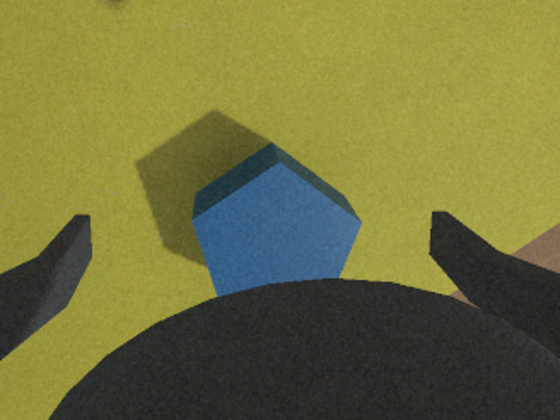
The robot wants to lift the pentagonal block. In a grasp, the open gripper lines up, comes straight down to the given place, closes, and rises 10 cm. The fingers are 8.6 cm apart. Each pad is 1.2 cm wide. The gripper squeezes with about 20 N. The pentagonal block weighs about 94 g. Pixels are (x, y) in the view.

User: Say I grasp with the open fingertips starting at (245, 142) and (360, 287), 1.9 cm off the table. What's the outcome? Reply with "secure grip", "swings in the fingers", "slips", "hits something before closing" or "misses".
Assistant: secure grip
